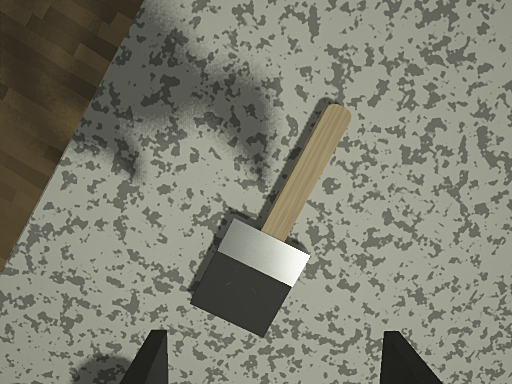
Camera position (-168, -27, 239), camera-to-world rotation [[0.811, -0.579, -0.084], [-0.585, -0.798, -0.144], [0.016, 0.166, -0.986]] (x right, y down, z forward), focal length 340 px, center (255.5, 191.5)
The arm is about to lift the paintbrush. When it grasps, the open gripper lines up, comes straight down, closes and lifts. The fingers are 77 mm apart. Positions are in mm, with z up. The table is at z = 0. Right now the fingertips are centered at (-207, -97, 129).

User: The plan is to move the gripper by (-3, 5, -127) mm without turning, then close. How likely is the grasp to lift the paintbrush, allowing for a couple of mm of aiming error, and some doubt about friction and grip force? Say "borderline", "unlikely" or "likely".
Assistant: borderline

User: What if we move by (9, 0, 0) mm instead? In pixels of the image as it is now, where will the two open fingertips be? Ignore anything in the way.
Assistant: (187, 344) and (402, 345)
